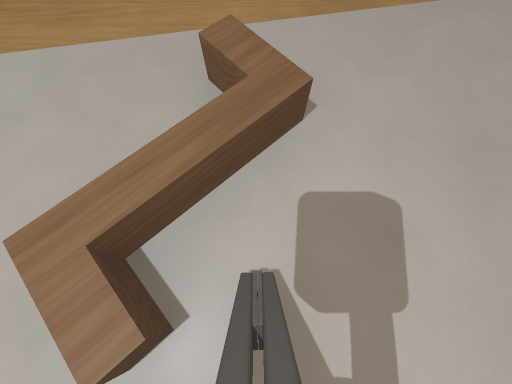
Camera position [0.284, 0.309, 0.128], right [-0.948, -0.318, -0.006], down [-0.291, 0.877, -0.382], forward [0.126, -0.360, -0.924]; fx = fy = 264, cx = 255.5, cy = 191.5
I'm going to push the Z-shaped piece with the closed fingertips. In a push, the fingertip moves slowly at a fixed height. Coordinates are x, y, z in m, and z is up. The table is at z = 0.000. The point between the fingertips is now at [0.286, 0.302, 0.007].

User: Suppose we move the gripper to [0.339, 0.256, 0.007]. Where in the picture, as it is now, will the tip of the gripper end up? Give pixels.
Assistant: [188, 160]

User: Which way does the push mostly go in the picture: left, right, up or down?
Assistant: up

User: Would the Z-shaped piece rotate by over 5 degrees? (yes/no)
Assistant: no
